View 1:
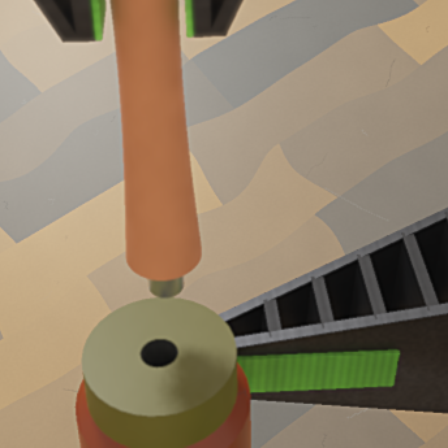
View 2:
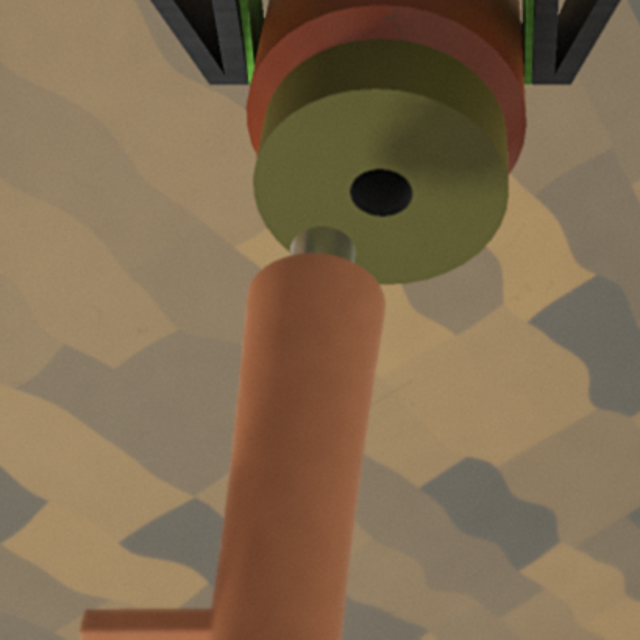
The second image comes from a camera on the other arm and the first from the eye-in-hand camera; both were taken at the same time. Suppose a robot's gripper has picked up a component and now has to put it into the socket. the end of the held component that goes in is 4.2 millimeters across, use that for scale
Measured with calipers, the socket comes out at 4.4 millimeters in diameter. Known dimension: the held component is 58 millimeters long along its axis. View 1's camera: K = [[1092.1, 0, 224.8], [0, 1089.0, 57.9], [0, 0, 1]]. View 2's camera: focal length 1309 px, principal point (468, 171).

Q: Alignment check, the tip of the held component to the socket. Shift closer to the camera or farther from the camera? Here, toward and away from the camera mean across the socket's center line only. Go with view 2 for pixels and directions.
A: Farther

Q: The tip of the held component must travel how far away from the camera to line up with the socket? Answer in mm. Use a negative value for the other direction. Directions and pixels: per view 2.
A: 1.0

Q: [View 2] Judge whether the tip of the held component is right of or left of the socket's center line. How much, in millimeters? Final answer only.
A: 3.5 mm left

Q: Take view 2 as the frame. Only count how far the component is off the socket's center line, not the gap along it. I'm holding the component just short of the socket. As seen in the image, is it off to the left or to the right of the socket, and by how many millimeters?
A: To the left, 3.5 mm
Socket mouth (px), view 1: (159, 353)
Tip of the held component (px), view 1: (166, 285)
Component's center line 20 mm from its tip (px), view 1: (155, 146)
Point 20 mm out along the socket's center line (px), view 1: (147, 221)
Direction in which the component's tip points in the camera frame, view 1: [0.03, 0.84, 0.54]
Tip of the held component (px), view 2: (323, 249)
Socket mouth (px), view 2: (381, 193)
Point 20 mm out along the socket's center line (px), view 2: (363, 416)
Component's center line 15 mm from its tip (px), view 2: (300, 431)
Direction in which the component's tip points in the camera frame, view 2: [0.00, -0.63, 0.77]
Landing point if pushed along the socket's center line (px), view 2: (332, 177)
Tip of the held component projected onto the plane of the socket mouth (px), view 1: (169, 330)

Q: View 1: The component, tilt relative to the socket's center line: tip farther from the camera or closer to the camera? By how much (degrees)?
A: 0°
